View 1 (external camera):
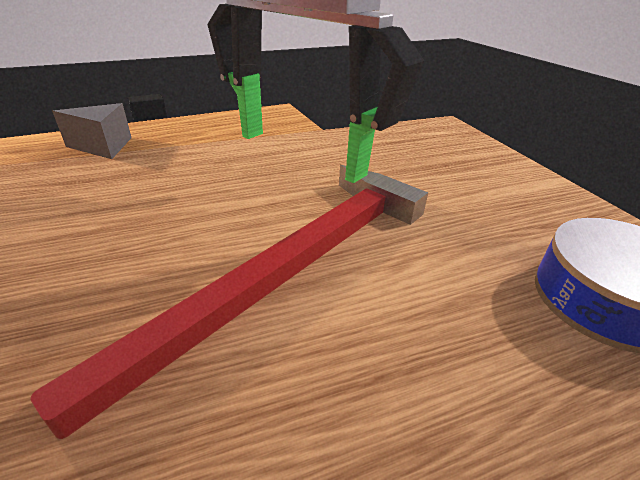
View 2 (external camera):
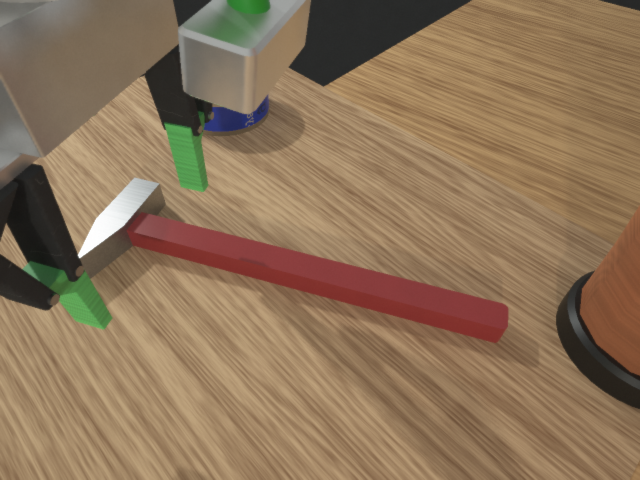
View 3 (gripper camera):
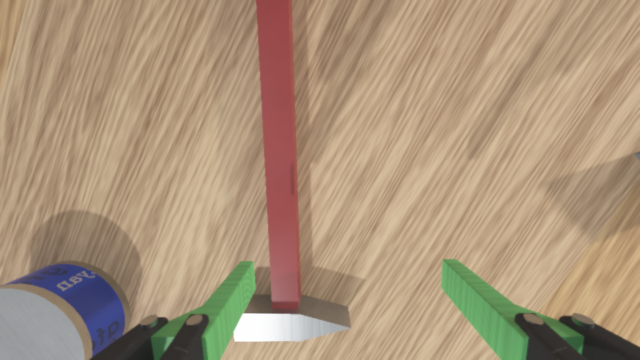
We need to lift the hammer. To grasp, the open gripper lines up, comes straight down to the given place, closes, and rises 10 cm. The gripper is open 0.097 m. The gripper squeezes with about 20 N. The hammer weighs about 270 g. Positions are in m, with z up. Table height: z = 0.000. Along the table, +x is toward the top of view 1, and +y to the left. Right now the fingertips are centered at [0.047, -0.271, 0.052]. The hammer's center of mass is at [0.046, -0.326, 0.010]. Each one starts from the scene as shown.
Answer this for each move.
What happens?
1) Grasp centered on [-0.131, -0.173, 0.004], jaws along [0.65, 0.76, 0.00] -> It swings in the fingers, since they grip too far from its center of mass.
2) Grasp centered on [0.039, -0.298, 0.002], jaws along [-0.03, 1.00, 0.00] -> A finger hits the hammer on the way in.
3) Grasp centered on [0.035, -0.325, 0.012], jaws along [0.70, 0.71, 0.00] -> It's held firmly, and lifts cleanly.
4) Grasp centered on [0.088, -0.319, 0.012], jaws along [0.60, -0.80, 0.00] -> It's held firmly, and lifts cleanly.
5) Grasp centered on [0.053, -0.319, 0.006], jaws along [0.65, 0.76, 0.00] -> It's held firmly, and lifts cleanly.
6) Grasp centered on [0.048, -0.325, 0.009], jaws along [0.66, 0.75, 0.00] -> It's held firmly, and lifts cleanly.
